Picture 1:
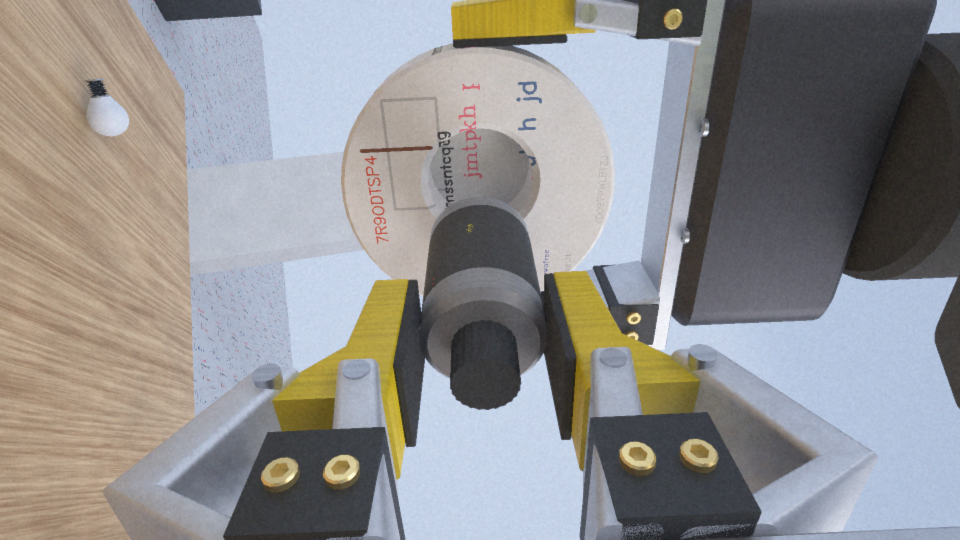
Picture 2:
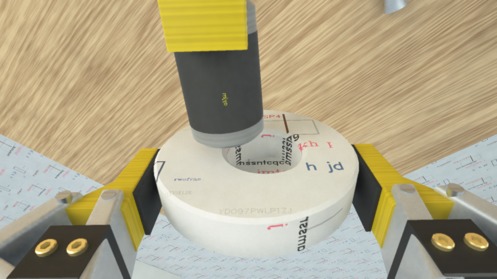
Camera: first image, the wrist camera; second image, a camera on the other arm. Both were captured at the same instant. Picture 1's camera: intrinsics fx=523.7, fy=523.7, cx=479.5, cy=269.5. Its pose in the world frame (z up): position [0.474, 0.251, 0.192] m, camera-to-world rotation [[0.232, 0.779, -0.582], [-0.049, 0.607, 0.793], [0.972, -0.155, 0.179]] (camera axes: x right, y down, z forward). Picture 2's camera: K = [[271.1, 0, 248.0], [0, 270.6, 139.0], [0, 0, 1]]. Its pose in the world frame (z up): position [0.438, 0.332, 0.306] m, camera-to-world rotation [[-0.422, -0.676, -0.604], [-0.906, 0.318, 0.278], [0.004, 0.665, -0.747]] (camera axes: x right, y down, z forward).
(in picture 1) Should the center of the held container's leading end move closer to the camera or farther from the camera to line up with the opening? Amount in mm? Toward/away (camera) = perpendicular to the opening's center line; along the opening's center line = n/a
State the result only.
closer, 14 mm
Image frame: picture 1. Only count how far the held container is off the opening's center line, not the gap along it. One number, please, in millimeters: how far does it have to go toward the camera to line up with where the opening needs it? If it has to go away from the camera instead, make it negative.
+14 mm
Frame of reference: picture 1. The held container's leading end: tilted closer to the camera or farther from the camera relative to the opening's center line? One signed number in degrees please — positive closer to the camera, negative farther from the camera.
3
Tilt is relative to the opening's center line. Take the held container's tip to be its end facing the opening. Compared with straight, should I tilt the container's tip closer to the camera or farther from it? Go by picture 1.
Farther from the camera.
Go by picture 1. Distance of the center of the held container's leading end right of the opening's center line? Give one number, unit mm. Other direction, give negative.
-1
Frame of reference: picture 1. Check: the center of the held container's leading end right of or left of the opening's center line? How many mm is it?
left, 1 mm
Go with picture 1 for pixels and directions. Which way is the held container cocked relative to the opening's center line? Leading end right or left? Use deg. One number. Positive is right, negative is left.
0
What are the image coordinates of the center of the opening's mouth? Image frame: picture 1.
[480, 183]
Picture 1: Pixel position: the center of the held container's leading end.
[479, 238]
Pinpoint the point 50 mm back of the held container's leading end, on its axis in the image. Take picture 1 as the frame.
[484, 353]
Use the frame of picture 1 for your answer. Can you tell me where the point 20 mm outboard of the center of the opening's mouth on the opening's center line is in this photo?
[482, 210]
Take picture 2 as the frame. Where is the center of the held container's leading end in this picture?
[228, 132]
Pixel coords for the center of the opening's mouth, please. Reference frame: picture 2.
[264, 148]
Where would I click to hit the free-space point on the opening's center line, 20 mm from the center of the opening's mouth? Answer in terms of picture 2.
[264, 103]
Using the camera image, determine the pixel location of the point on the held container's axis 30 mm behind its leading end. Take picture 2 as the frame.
[217, 57]
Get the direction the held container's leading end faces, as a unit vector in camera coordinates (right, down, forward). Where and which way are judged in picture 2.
[0.09, 0.87, 0.49]
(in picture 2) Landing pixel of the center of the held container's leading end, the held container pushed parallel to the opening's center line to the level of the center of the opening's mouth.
[229, 147]
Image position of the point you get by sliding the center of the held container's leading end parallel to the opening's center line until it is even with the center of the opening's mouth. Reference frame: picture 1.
[479, 227]
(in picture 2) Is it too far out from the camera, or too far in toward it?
Too far out from the camera, 2 mm.
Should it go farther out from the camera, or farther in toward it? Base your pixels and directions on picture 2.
Farther in toward the camera, 2 mm.
